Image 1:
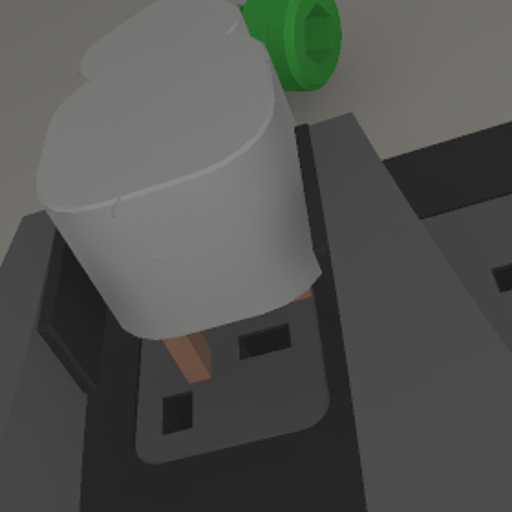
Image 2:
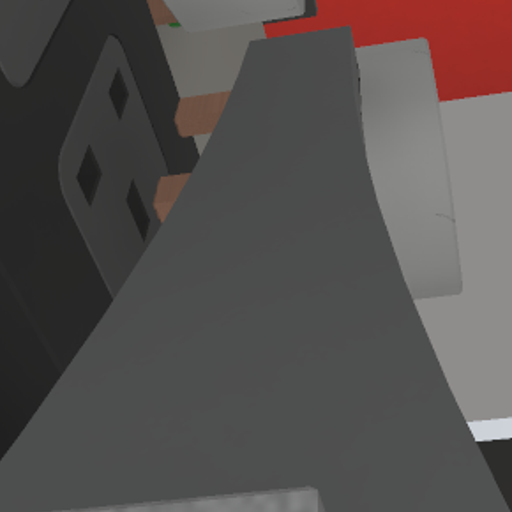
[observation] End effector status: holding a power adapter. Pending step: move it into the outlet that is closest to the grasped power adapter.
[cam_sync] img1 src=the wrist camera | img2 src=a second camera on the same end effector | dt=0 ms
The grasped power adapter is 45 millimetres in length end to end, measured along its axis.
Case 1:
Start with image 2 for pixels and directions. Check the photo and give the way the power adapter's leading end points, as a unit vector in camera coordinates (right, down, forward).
[-0.99, 0.14, 0.10]
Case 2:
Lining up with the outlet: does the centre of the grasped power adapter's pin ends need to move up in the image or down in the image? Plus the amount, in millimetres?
Up, 5.1 mm
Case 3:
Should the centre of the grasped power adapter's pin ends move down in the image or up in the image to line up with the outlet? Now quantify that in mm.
Up, 5.1 mm
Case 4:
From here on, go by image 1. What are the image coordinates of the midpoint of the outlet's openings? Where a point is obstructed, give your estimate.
[226, 351]
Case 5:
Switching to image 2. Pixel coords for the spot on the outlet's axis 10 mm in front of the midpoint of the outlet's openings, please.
[182, 169]
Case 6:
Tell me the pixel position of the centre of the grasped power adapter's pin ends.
[184, 199]
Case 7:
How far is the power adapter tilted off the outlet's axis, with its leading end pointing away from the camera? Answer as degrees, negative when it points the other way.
0
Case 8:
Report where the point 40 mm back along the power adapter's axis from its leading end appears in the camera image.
[416, 168]
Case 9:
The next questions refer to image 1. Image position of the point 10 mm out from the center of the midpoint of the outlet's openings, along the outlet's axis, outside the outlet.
[206, 316]
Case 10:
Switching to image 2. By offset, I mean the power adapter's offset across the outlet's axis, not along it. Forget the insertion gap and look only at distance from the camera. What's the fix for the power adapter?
Move it toward the camera.
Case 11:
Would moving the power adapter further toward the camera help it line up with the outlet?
Yes
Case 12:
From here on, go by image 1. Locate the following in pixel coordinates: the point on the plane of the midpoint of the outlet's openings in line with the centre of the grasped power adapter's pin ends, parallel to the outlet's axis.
[264, 335]
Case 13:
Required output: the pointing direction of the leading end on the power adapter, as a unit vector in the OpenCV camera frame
[0.37, 0.74, 0.57]
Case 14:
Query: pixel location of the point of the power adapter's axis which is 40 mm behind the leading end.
[163, 137]
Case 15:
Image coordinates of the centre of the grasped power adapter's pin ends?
[250, 306]
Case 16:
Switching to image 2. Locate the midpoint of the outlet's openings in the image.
[124, 177]
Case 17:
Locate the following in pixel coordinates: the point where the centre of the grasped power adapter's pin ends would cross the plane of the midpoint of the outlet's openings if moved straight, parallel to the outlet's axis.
[140, 205]
